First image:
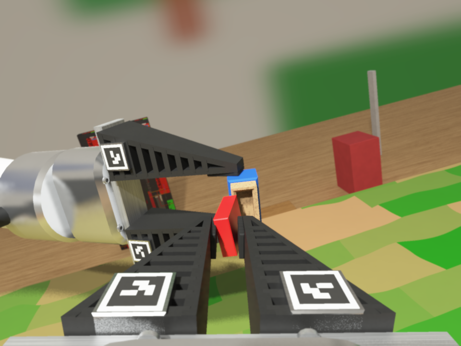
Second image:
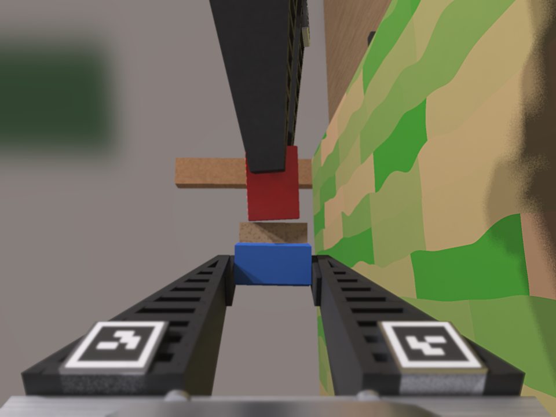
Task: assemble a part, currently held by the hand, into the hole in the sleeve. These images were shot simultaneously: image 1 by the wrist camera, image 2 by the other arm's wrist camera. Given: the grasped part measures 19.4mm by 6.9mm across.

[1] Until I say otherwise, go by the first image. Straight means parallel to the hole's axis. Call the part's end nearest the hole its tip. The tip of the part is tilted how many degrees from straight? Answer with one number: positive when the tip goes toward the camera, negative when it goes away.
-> -3°
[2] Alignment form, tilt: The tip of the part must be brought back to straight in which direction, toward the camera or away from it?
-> The tip must be brought back 3° toward the camera.
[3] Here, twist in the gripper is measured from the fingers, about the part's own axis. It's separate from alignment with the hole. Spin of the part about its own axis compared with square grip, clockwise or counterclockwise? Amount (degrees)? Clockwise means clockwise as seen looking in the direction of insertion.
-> 12 deg counterclockwise
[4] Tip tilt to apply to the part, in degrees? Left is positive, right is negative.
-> +10°
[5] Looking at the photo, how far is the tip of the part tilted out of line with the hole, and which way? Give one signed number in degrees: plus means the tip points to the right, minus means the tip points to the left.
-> 10°
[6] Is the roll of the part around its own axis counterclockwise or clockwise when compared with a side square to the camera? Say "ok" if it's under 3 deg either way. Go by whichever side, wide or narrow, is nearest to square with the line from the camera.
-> counterclockwise
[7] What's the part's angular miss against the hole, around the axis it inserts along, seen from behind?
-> 6 degrees counterclockwise
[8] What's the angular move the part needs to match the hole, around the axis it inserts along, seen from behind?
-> 6 degrees clockwise
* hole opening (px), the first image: (246, 210)
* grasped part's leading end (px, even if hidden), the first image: (234, 212)
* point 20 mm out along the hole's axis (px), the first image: (249, 228)
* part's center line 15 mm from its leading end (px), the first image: (229, 225)
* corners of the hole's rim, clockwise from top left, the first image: (236, 192), (252, 191), (255, 226), (240, 228)
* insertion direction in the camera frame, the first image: [-0.01, -0.35, 0.94]
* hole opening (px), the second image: (274, 222)
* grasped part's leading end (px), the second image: (273, 219)
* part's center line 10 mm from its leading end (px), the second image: (272, 193)
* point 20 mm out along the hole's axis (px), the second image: (274, 173)
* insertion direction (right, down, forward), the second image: [-0.01, 1.00, -0.06]
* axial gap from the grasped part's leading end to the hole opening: 1.2 mm
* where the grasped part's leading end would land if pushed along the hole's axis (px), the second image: (273, 222)
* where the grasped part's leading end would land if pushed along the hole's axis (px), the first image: (233, 211)
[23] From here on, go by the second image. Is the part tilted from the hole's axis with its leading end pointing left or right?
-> right
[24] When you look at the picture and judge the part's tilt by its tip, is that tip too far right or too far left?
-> The tip is too far right.
